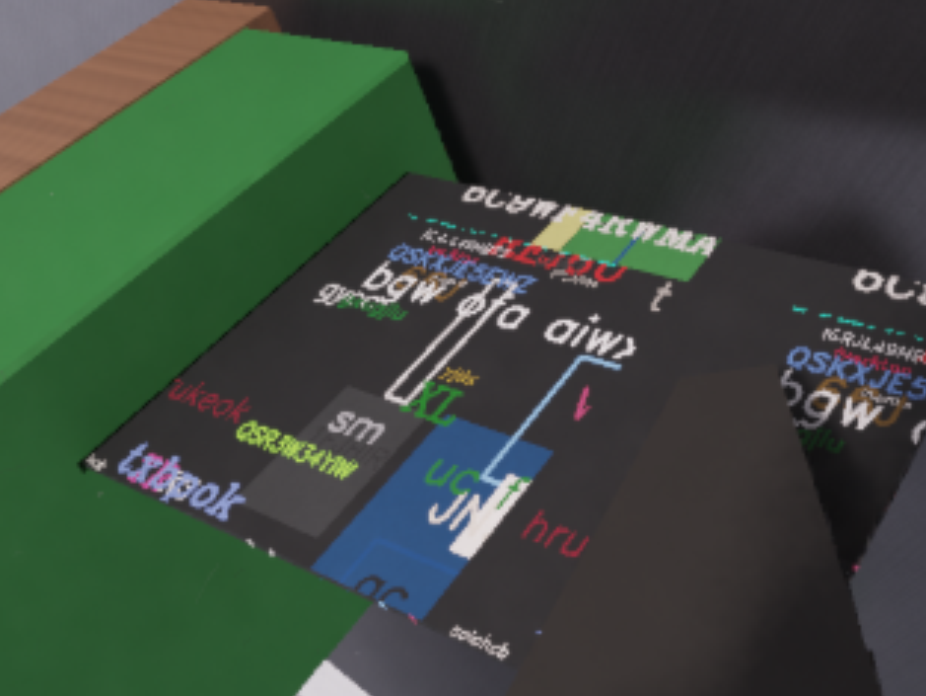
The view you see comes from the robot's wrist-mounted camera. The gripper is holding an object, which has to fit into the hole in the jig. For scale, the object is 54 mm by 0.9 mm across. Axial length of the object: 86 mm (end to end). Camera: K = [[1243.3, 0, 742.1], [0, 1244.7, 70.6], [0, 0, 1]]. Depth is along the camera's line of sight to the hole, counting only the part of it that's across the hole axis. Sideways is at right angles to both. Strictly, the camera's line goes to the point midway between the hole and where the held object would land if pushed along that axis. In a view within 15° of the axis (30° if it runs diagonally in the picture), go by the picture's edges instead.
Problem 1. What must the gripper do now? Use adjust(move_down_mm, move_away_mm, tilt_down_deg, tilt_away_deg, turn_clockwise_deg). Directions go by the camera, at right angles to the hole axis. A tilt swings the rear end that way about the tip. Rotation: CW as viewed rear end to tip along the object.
adjust(0.3, 0.1, 0, 0, 0)
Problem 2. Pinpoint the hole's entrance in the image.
(265,304)
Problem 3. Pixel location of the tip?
(266,302)
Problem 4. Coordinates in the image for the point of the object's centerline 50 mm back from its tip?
(579,400)
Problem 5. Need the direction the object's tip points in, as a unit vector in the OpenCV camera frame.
[-0.85, -0.11, 0.51]
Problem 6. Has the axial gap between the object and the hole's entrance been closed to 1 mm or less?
yes
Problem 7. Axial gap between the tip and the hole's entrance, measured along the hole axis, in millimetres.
0.2 mm
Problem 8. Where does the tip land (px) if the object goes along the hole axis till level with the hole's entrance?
(265,302)
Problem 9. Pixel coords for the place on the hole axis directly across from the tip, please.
(266,304)
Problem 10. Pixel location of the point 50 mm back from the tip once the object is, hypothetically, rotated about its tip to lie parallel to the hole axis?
(578,399)
